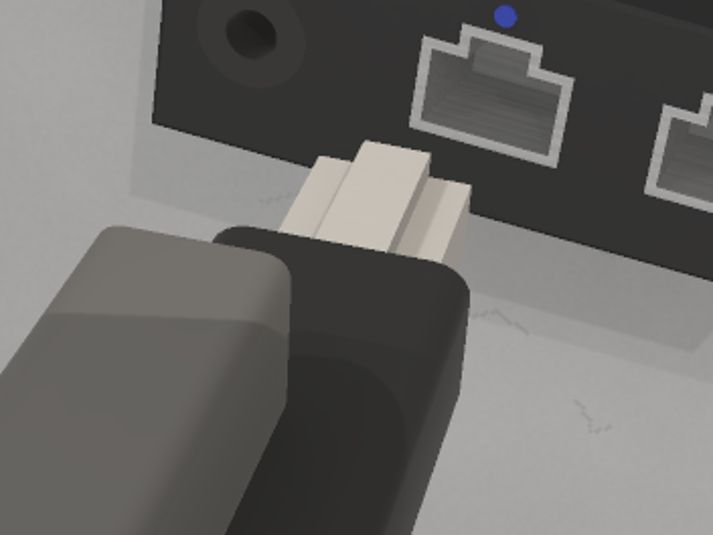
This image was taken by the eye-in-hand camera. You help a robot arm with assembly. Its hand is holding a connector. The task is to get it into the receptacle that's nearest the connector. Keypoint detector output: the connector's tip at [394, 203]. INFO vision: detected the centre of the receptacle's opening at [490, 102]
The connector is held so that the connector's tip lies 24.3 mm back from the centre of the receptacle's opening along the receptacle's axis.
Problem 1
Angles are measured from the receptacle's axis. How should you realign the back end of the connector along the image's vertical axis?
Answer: Tilt it up

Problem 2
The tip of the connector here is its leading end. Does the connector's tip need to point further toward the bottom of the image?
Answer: Yes
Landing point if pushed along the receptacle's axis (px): [489, 104]
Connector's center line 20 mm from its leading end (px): [320, 363]
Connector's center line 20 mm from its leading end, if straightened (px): [287, 314]
